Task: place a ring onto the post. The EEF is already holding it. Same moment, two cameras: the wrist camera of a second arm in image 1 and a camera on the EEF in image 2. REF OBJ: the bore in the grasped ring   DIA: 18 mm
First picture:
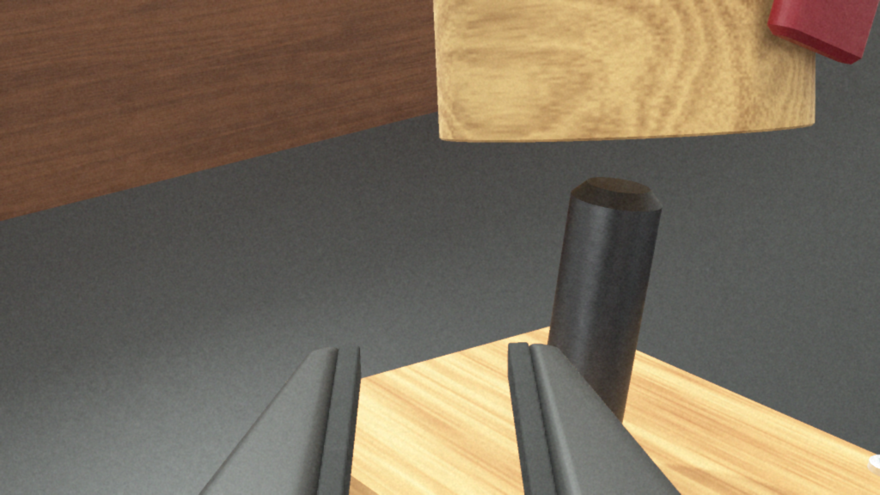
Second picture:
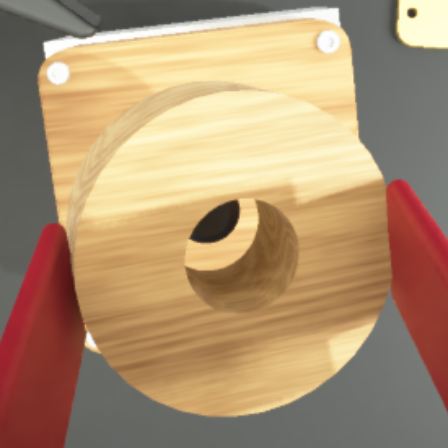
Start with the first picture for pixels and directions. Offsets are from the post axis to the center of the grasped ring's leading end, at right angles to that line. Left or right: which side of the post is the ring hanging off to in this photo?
left
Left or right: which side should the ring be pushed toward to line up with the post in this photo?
right
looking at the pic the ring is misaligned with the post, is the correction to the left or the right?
to the right
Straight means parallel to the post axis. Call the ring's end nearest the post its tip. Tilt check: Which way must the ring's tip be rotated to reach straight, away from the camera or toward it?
The tip must be rotated 6.8° away from the camera.
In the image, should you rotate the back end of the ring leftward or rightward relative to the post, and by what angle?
Rightward, 10.6°
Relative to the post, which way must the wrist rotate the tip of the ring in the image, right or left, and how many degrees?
Left, 10.6 degrees
